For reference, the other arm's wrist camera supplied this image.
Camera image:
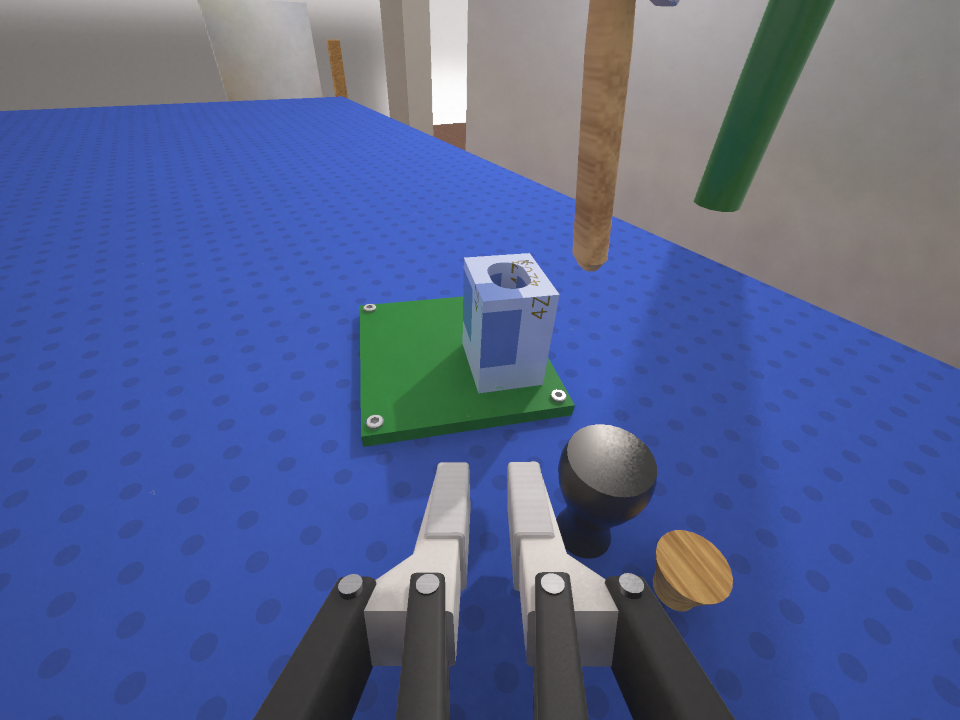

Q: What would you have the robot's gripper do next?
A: Tilt the grasped handle's rear end 7 degrees to the right, pivoting on its bottom. Roll it 3 degrees clockwise, as seen from its rear end. Shift the grasped handle 2.9 cm to the left and 0.9 cm away from the viewer. Then slide it straight in.
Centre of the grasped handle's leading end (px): (588, 265)
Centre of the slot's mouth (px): (508, 274)
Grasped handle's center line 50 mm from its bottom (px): (602, 102)
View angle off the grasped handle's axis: 63 degrees
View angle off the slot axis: 62 degrees
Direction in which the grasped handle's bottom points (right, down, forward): [0.09, 0.77, 0.63]
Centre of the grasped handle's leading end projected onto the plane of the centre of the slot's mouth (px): (581, 295)
